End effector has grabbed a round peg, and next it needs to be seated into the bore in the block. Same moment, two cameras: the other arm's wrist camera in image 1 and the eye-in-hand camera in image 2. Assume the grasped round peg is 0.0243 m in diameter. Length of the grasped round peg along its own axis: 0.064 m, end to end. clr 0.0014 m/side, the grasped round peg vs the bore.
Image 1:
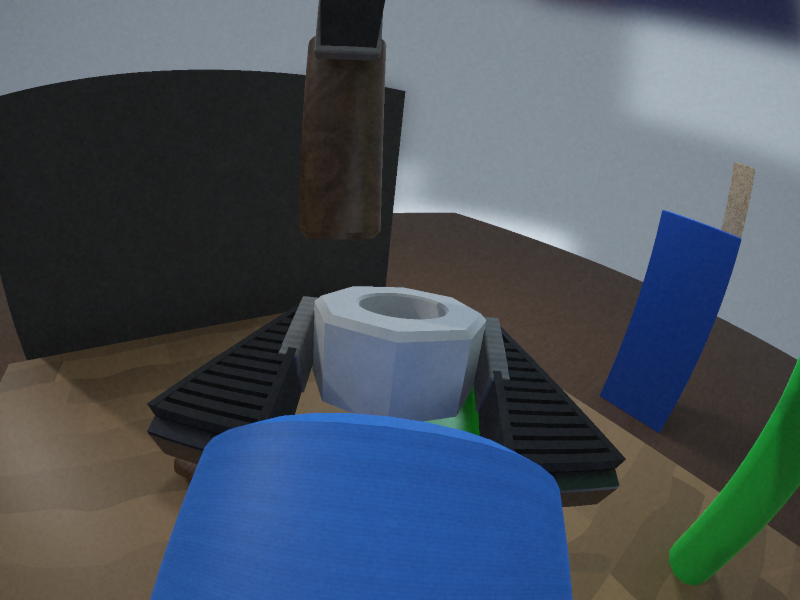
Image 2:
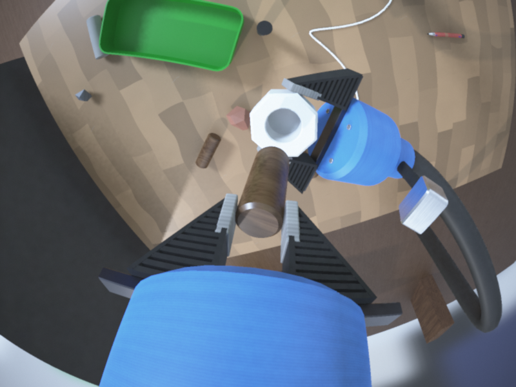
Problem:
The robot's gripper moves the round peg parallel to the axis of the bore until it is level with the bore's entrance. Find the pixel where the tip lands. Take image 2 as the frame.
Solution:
(274, 150)

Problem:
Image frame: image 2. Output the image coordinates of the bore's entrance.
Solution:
(283, 126)

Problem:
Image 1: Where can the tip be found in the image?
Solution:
(340, 237)

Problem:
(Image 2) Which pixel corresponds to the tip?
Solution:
(272, 160)

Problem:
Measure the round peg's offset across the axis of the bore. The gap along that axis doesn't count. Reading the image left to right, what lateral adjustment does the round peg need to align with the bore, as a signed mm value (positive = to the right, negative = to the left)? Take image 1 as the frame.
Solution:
+21 mm

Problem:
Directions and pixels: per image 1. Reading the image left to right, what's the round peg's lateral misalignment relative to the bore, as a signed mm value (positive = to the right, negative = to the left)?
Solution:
-21 mm

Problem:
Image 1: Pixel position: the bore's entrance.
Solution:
(402, 304)

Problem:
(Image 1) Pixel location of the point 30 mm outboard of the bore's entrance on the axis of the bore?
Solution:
(413, 206)

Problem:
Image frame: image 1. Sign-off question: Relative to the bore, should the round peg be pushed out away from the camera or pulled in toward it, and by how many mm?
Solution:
In toward the camera, 2 mm

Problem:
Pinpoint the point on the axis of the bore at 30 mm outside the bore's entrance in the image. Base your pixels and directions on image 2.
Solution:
(282, 140)

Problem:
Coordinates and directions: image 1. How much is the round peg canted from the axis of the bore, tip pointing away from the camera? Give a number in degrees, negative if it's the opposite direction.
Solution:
-1

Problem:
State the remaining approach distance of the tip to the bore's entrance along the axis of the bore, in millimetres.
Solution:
19 mm

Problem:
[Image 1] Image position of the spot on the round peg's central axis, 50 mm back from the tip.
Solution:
(345, 78)

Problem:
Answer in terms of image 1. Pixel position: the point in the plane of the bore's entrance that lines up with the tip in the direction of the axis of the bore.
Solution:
(335, 297)
